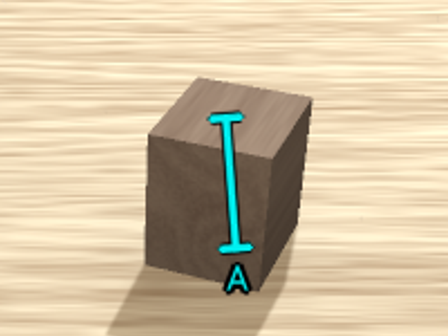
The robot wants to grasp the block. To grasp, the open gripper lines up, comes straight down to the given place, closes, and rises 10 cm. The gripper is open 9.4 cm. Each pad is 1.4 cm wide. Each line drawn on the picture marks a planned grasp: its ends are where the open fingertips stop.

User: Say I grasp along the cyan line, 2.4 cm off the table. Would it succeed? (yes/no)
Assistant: yes
